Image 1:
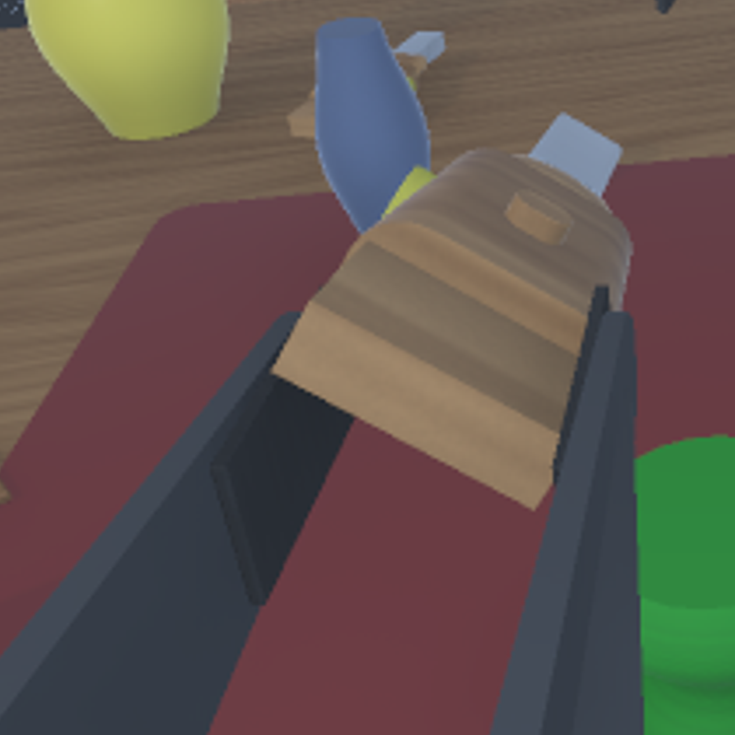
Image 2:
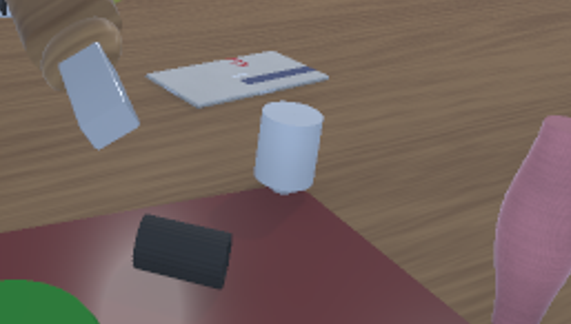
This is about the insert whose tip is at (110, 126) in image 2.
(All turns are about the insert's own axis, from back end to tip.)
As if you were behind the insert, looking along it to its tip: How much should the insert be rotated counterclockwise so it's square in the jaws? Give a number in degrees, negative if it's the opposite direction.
+32
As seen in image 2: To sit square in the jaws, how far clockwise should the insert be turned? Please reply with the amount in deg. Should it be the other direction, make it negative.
+32
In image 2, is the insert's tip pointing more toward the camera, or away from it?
Toward
